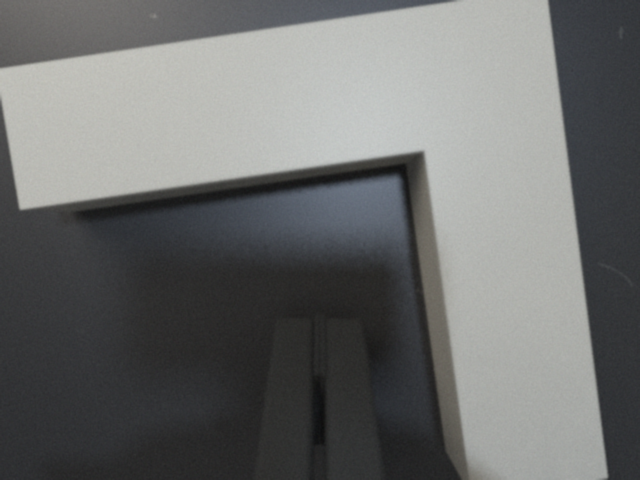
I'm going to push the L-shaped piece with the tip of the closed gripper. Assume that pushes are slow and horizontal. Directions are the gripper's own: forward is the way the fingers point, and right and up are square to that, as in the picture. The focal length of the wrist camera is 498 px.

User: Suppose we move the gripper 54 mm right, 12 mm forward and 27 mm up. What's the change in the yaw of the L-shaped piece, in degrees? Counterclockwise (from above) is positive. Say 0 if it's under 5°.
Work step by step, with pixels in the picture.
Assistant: The push goes from [319, 347] to [551, 222].
In the picture, it goes mostly right.
The center of mass is at [369, 189].
The push's line passes below the center of mass.
Pushing right, below the center of mass, turns it counterclockwise.
Answer: 29

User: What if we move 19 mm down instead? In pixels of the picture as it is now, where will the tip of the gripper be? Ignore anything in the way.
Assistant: [319, 408]

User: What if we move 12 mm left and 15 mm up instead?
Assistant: [267, 293]

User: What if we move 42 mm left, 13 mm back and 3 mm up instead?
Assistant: [120, 374]
